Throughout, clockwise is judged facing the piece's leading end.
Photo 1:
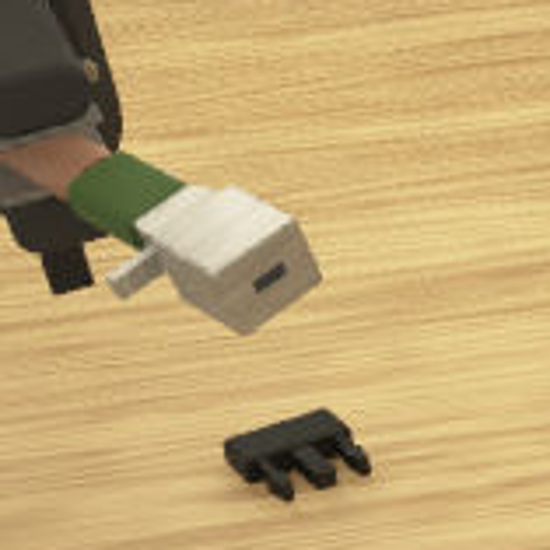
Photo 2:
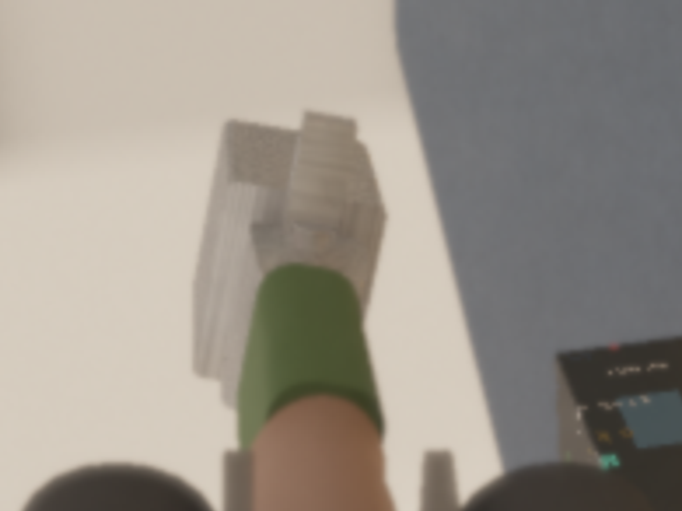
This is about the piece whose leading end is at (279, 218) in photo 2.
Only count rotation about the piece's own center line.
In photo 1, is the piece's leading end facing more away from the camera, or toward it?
Toward
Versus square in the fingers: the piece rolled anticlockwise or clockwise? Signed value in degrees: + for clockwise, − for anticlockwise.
-10
